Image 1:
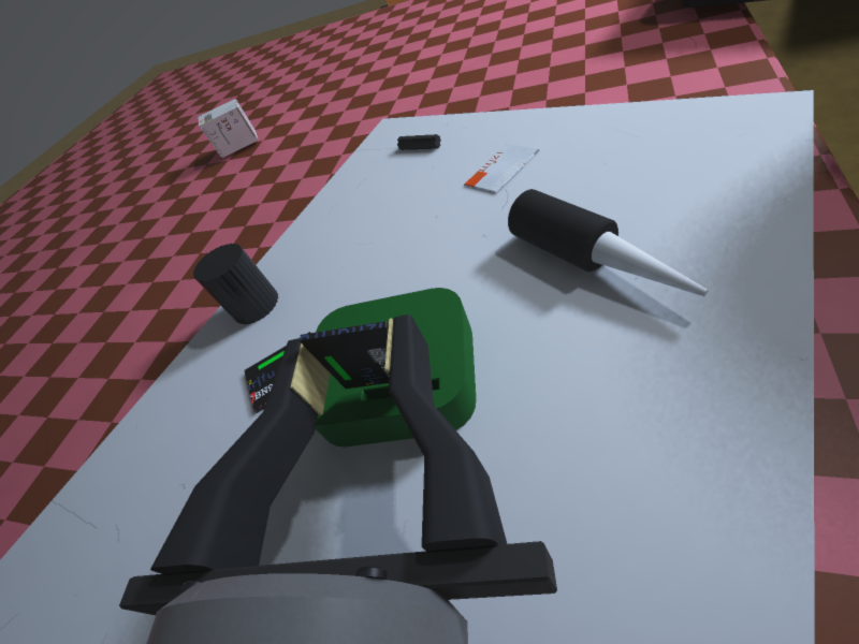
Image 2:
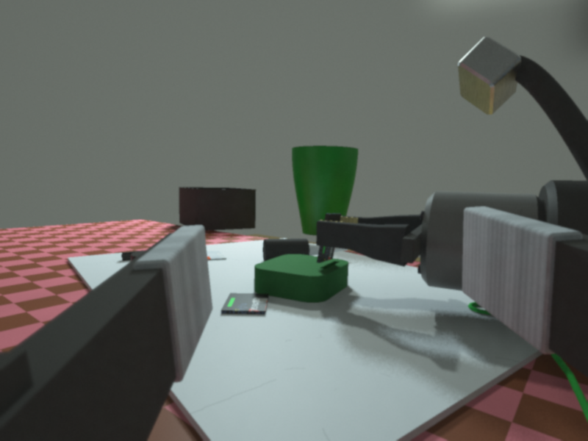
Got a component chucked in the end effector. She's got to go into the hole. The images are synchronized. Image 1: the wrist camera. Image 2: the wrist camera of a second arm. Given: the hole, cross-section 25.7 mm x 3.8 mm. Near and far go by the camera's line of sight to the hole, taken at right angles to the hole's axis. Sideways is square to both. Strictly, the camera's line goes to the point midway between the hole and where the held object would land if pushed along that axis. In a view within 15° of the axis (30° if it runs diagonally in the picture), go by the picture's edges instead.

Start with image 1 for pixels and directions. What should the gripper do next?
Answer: Swing the component's upper end 8.7 deg away from the camera, pivoting on its lower end. Shift the component 3.3 mm right and 4.3 mm toward the camera. Then guide it straight in.
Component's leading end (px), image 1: (381, 381)
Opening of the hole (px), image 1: (399, 389)
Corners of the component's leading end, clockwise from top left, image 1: (346, 383), (417, 373), (418, 379), (345, 389)
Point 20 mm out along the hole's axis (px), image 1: (375, 353)
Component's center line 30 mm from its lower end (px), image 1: (344, 334)
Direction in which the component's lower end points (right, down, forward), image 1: [0.22, 0.52, 0.82]
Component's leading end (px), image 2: (324, 260)
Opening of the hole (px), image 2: (330, 264)
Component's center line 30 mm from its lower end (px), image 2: (333, 216)
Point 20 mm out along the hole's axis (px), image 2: (331, 235)
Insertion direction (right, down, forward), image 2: [-0.02, 0.99, 0.10]
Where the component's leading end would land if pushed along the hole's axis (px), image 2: (324, 265)
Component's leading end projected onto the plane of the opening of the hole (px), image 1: (385, 387)
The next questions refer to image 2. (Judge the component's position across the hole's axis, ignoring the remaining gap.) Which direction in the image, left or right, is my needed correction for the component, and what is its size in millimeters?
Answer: Right, 3.6 mm
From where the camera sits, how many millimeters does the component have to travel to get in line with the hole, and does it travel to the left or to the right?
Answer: 3.6 mm, to the right
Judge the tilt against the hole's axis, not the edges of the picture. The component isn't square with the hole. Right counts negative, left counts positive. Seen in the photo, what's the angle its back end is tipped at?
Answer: -8.8°
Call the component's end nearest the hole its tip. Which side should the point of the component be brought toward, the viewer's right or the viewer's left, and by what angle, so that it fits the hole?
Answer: The viewer's right, 8.8°
